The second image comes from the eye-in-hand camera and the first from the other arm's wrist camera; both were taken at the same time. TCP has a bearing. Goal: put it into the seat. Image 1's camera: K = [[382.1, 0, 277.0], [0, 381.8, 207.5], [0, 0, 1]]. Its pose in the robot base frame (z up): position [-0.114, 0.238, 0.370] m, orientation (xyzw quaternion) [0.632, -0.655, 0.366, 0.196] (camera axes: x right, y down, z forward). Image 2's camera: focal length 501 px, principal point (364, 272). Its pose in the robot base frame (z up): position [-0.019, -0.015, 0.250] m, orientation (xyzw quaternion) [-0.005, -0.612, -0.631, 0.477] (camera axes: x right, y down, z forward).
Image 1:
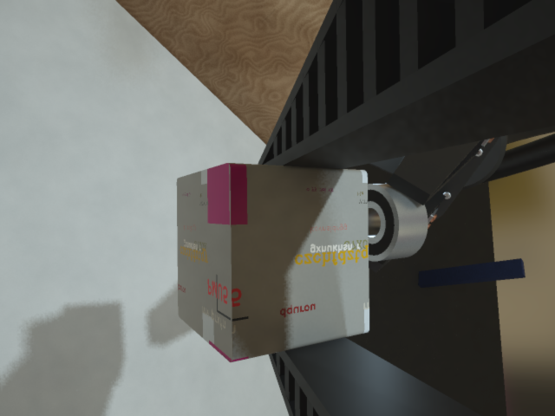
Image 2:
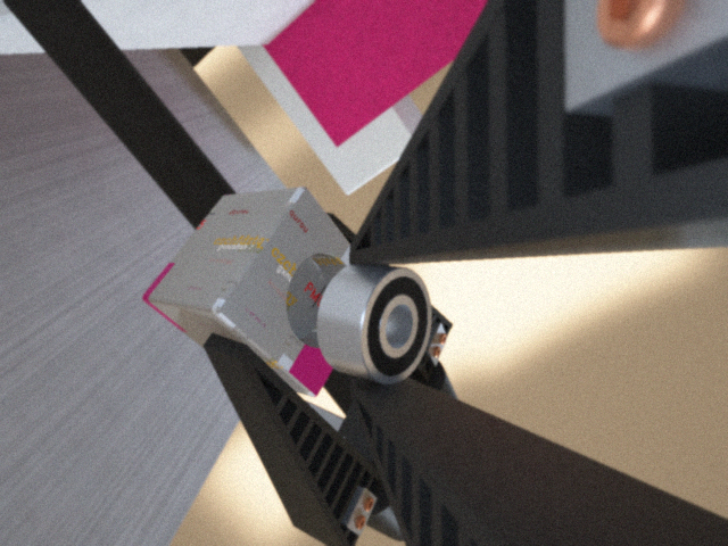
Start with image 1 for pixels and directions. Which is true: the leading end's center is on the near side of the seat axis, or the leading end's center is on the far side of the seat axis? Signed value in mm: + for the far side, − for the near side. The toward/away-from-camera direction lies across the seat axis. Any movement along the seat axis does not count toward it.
6.8

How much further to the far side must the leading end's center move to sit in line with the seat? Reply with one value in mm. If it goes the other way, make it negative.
-6.8

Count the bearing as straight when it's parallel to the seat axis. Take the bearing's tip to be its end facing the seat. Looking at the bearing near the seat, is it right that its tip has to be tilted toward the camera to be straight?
Yes

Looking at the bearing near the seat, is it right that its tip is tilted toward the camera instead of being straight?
No

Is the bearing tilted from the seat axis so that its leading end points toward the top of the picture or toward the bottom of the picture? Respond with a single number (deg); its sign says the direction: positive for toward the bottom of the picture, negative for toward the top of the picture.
1
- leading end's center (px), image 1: (370, 222)
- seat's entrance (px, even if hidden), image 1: (330, 251)
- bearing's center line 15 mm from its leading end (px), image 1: (398, 220)
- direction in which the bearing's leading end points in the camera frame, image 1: [-0.89, 0.04, -0.45]
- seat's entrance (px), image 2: (323, 300)
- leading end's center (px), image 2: (356, 317)
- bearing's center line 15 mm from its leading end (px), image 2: (398, 326)
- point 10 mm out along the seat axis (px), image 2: (344, 302)
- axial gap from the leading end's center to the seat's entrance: 26.3 mm
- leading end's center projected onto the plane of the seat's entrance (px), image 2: (296, 309)
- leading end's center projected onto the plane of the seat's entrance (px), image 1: (317, 224)

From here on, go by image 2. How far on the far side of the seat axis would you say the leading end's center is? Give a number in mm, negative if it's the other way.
-11.5

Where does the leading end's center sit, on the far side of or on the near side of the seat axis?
near side
